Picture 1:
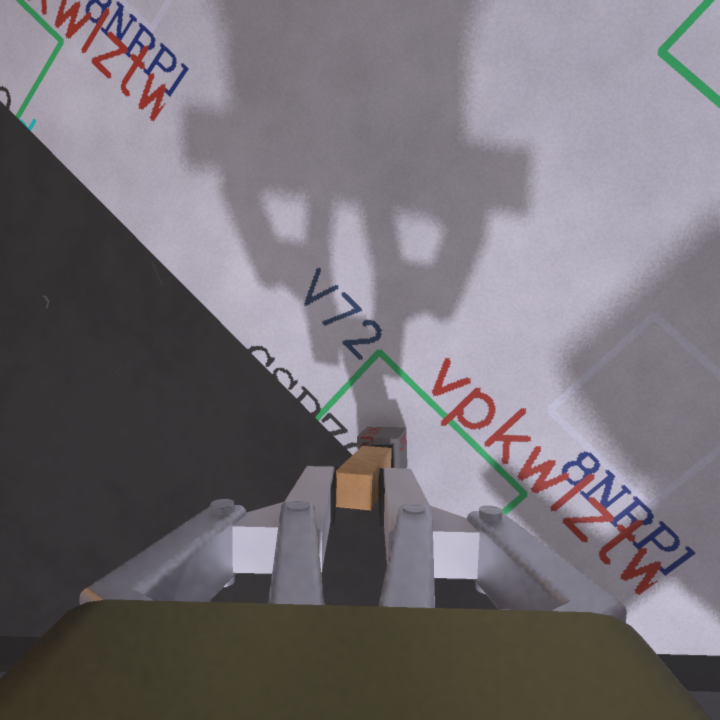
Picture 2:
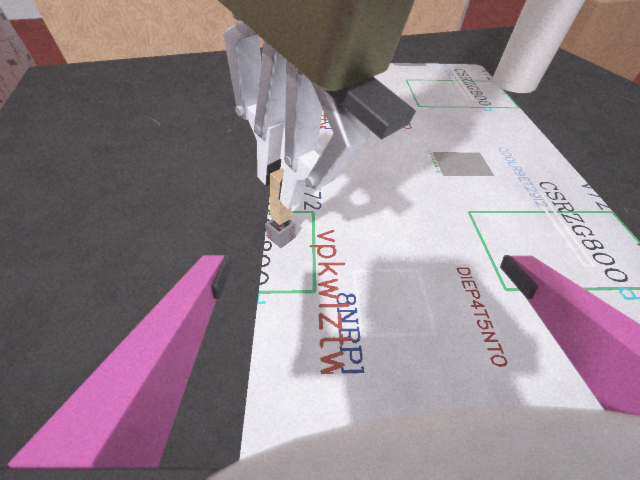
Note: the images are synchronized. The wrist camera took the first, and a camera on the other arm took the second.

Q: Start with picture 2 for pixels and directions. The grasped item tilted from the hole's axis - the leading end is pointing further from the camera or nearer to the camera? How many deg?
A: 0.3 degrees nearer
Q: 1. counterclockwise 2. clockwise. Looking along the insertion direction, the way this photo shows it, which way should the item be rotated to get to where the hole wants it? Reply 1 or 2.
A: 1
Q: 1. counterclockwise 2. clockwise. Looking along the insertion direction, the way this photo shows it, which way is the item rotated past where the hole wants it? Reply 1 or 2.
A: 2
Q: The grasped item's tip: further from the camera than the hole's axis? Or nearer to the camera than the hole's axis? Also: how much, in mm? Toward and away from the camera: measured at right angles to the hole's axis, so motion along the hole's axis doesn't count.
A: 0.2 mm nearer
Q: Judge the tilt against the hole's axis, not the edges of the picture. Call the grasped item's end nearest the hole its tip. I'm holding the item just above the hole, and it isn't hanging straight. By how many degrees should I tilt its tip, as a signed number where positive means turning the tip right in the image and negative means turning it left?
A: 5.1°
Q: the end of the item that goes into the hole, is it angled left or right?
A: left
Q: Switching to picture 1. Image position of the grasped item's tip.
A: (376, 461)
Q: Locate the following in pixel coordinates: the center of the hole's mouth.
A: (378, 458)
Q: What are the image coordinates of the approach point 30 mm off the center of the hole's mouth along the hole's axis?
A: (354, 489)
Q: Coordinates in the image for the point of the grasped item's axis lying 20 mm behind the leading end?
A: (364, 476)
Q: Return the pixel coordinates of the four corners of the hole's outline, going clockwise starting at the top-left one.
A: (362, 443), (392, 443), (393, 473), (364, 472)
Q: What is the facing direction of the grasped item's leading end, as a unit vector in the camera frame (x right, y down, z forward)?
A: [0.20, -0.06, 0.98]
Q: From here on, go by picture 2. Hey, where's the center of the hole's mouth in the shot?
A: (280, 223)
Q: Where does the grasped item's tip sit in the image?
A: (280, 218)
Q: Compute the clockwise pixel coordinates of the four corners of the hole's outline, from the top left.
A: (269, 223), (280, 215), (290, 222), (279, 230)
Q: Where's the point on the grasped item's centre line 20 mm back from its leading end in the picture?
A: (281, 194)
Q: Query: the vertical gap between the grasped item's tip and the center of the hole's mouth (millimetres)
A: 4.7
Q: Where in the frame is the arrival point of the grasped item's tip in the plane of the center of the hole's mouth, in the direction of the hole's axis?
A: (281, 223)
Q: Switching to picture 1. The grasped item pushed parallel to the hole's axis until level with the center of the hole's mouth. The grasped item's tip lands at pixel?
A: (379, 457)
